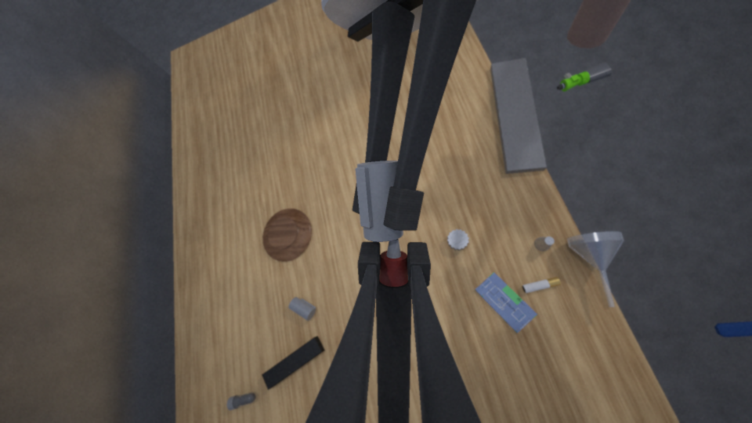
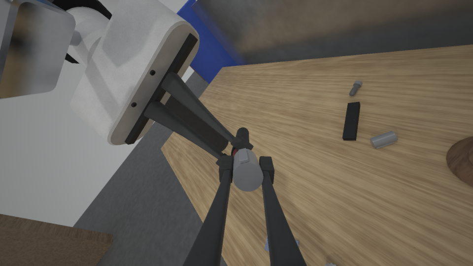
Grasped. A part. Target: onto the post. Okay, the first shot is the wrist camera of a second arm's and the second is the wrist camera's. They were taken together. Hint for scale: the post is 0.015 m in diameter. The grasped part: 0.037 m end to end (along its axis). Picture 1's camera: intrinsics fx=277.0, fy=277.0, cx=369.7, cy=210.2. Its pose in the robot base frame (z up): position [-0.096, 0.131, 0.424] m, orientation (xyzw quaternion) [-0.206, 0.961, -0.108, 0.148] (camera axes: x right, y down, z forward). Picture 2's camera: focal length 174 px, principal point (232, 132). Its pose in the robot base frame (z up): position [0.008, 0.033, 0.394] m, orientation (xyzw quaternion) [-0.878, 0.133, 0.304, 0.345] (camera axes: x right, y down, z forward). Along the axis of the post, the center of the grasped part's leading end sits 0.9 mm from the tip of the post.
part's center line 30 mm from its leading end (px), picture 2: (247, 173)
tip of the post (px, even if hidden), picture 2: (239, 162)
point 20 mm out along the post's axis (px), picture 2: (238, 171)
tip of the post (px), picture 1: (393, 238)
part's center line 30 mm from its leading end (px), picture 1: (379, 176)
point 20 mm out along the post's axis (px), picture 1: (393, 199)
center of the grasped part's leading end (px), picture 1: (383, 235)
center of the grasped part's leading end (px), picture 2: (245, 159)
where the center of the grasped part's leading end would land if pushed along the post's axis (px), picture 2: (245, 159)
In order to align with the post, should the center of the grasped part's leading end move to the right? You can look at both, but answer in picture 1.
yes
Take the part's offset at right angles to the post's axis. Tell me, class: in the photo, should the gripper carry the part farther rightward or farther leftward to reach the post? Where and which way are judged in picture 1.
It should carry it farther rightward.
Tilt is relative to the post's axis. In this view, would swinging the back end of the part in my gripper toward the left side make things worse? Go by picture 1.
Yes
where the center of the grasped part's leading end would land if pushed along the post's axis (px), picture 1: (383, 236)
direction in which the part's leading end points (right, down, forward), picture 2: [0.02, -0.16, 0.99]
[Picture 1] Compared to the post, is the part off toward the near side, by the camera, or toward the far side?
Toward the far side, 2 mm.
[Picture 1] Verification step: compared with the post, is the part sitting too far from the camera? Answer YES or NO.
YES
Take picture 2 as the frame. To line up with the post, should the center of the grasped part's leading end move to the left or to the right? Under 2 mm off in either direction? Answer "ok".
left
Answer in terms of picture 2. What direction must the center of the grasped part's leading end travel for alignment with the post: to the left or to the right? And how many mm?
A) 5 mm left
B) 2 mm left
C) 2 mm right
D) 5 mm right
A
